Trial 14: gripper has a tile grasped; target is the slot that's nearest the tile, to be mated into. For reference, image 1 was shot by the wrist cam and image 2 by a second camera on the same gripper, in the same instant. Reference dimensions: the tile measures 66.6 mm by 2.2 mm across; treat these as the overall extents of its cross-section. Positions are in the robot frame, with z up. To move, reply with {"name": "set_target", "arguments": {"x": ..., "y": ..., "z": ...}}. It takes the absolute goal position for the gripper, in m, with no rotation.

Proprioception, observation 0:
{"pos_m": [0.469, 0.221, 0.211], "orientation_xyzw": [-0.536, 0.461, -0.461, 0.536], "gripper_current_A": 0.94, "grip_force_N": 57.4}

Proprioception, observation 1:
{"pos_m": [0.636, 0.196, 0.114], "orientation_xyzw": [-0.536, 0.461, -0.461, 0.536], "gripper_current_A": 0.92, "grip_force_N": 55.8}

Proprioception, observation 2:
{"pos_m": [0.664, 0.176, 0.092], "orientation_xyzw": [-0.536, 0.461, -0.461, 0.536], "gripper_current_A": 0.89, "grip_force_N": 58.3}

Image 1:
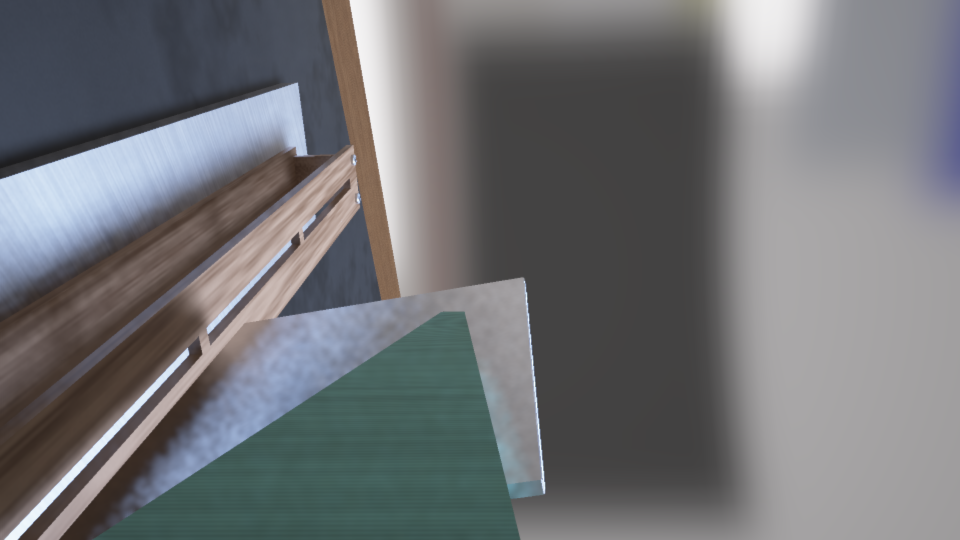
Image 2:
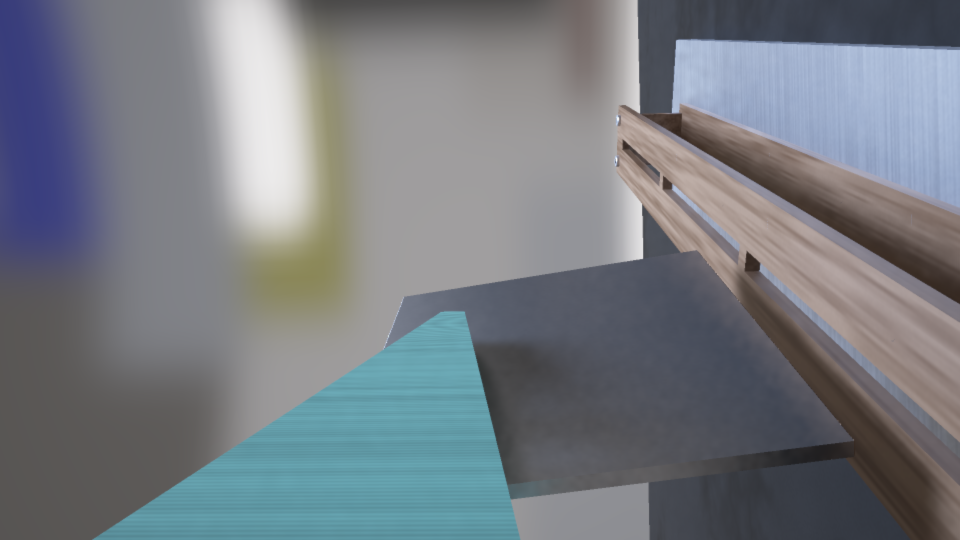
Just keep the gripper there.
{"name": "set_target", "arguments": {"x": 0.664, "y": 0.176, "z": 0.092}}
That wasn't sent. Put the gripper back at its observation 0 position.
{"name": "set_target", "arguments": {"x": 0.469, "y": 0.221, "z": 0.211}}
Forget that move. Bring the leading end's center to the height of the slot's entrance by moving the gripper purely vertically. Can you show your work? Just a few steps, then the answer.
Now at [0.664, 0.176, 0.092]
Move by [0.000, 0.000, -0.008]
x: 0.664 + 0.000 = 0.664
y: 0.176 + 0.000 = 0.176
z: 0.092 - 0.008 = 0.084
Final answer: {"name": "set_target", "arguments": {"x": 0.664, "y": 0.176, "z": 0.084}}
